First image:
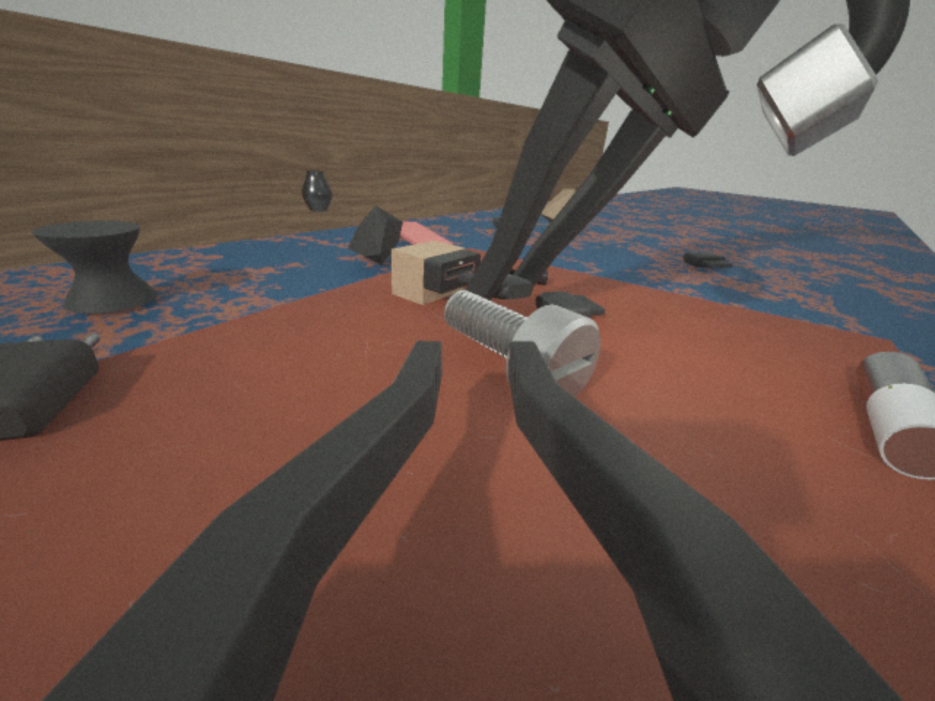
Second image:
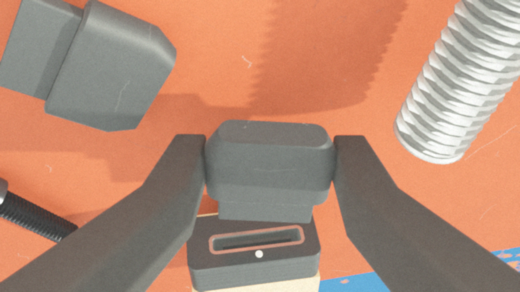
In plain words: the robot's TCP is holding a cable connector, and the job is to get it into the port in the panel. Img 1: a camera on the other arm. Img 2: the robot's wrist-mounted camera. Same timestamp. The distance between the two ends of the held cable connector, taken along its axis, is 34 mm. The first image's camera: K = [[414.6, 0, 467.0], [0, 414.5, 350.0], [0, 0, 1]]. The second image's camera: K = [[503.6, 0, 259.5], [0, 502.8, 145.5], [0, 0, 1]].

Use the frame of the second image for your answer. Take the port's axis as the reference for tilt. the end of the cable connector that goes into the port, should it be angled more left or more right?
right
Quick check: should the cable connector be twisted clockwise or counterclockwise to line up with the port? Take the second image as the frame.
counterclockwise
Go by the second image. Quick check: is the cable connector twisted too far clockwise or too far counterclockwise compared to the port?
clockwise
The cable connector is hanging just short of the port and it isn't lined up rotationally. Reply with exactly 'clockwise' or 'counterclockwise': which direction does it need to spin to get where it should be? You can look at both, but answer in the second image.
counterclockwise
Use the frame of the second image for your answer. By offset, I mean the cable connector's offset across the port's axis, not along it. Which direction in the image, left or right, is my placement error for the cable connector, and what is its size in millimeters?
Right, 2.4 mm
